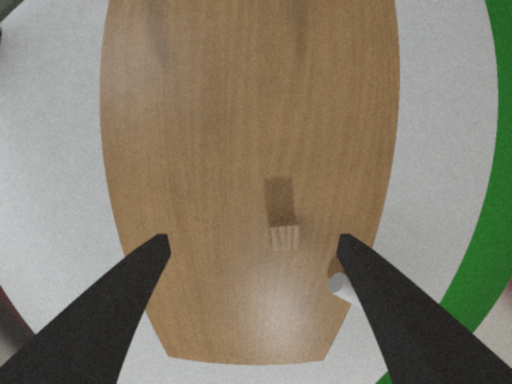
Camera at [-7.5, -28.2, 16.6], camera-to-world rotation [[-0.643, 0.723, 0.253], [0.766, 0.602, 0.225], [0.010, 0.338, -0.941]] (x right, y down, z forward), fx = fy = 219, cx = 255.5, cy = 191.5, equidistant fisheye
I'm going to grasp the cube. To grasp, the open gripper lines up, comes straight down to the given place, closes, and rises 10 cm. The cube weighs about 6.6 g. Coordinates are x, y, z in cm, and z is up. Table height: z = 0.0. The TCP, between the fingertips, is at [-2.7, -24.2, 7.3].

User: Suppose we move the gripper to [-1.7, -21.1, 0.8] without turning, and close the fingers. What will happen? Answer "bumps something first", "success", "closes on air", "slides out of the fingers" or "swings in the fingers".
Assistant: success

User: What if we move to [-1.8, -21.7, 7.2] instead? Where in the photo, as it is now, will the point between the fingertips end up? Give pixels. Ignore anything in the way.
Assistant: [276, 276]

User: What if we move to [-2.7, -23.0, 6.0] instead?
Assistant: [270, 244]

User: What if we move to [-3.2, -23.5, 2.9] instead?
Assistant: [266, 211]

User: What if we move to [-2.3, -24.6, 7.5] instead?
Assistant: [242, 247]

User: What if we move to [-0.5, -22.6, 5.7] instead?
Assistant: [251, 266]

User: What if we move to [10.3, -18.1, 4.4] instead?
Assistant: [218, 339]

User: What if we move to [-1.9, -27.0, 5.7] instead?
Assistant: [206, 212]

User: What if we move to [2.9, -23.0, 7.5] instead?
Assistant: [213, 310]
